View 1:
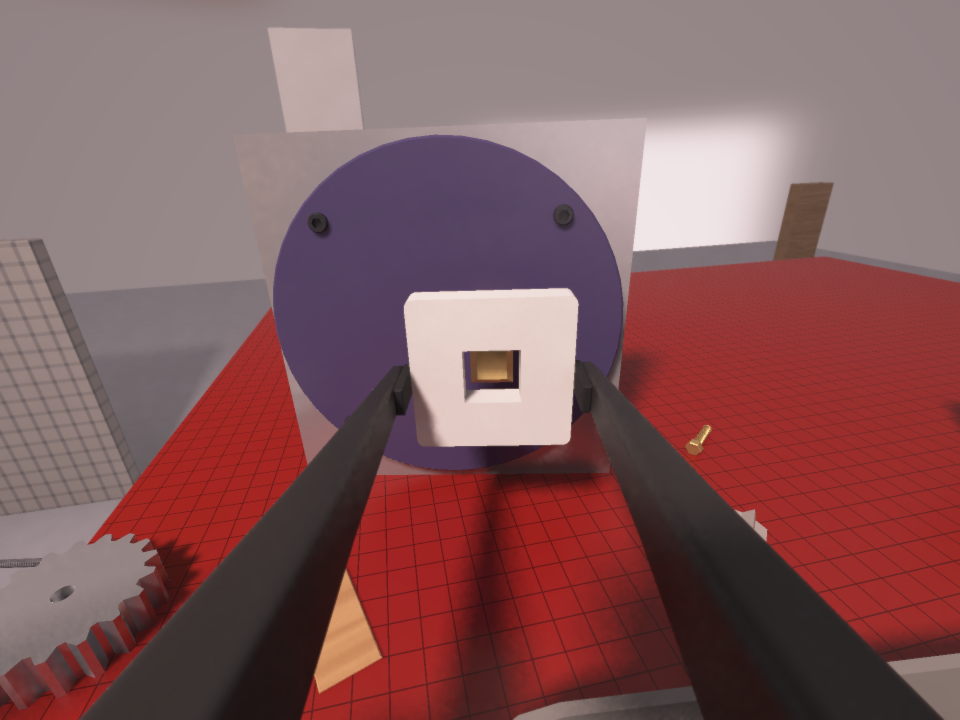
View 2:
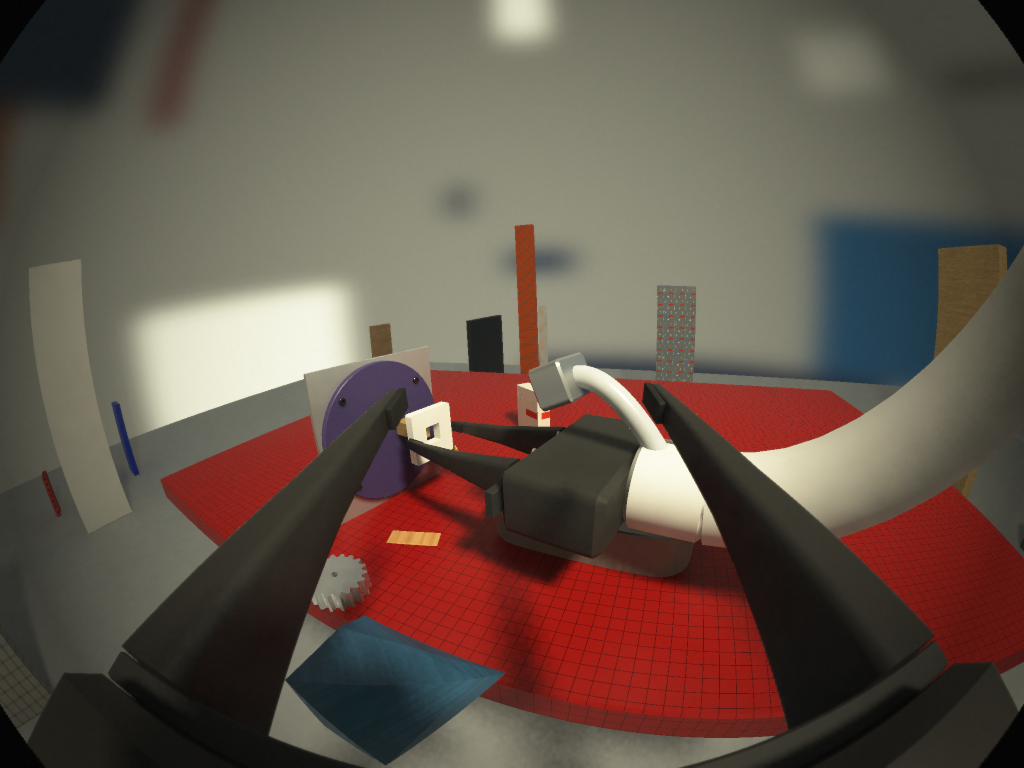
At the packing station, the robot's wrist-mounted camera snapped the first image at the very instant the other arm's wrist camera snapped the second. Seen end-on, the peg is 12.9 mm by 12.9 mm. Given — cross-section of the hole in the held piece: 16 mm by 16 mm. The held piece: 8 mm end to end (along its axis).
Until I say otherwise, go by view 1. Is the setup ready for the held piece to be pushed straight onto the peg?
Yes. It's lined up and straight, so push it straight on.
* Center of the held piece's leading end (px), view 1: (491, 365)
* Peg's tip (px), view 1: (491, 366)
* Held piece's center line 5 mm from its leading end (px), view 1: (491, 372)
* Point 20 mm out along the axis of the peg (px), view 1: (492, 398)
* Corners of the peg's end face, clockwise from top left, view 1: (476, 352), (506, 352), (506, 379), (477, 379)
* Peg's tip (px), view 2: (426, 432)
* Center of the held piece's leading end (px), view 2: (427, 432)
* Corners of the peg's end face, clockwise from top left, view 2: (421, 429), (429, 426), (430, 435), (422, 438)
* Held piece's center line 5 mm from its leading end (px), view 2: (431, 433)
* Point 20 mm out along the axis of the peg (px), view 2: (441, 437)
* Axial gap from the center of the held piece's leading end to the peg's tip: 1.7 mm
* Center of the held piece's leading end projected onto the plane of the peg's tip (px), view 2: (425, 431)
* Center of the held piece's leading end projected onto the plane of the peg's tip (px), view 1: (491, 362)
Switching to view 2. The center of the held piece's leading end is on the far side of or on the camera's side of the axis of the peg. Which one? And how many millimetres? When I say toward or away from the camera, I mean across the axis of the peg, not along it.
0.5 mm to the camera's side
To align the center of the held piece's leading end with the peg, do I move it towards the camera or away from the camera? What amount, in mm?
0.5 mm away
